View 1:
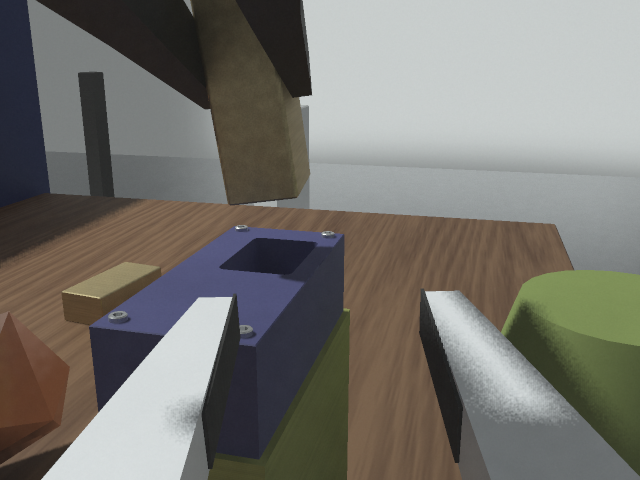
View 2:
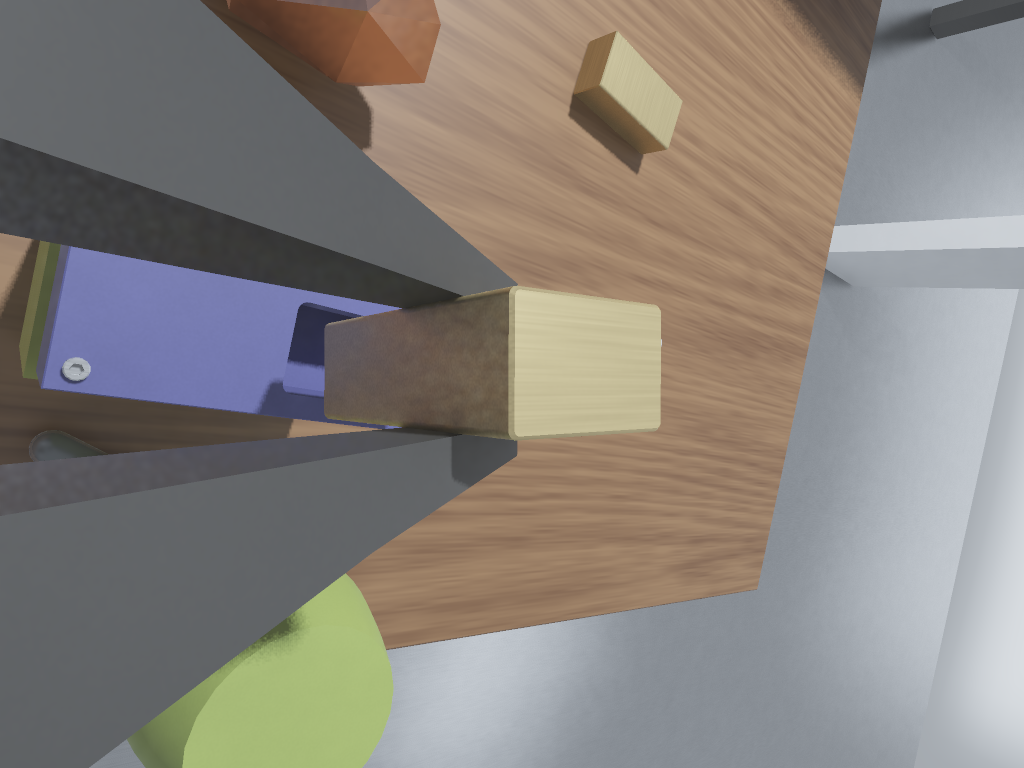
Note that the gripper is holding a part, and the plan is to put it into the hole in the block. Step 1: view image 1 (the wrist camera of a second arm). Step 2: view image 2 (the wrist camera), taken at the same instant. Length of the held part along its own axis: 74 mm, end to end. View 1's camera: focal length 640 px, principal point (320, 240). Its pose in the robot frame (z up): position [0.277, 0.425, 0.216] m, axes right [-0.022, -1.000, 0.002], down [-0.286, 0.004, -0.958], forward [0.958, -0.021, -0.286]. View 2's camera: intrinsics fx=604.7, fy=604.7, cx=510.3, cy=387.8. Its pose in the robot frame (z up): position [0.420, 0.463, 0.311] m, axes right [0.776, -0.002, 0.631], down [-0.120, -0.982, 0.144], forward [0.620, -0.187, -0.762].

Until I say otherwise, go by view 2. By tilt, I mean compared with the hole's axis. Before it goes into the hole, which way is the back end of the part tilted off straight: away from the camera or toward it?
The back end is tilted 3° toward the camera.
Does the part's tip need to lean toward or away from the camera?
It needs to lean toward the camera.
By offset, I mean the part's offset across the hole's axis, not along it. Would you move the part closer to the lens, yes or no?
No
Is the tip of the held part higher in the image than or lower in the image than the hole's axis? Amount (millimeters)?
lower, 1 mm
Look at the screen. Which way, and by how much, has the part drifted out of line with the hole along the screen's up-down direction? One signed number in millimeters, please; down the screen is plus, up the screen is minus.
+1 mm
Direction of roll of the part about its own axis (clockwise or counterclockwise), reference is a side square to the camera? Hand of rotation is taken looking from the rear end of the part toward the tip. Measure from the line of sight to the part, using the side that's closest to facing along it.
clockwise
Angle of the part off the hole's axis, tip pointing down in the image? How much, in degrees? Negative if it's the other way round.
+8
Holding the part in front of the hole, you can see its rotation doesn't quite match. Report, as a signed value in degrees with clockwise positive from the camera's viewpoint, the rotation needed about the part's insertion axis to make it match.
+9 degrees
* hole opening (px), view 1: (271, 254)
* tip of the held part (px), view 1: (272, 189)
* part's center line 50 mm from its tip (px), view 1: (247, 40)
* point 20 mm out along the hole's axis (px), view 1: (270, 200)
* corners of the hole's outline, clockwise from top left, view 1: (216, 268), (255, 237), (319, 242), (290, 275)
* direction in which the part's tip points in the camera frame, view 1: [0.14, 0.95, 0.29]
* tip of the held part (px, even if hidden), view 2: (390, 372)
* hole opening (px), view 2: (355, 359)
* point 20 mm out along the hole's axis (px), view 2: (387, 367)
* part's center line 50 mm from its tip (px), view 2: (508, 368)
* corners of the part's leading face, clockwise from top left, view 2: (326, 325), (447, 333), (446, 412), (325, 416)
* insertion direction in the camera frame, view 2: [-0.63, -0.14, 0.76]
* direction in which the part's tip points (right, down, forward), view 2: [-0.62, -0.01, 0.78]
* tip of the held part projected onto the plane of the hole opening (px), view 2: (351, 362)
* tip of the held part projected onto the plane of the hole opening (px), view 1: (273, 255)
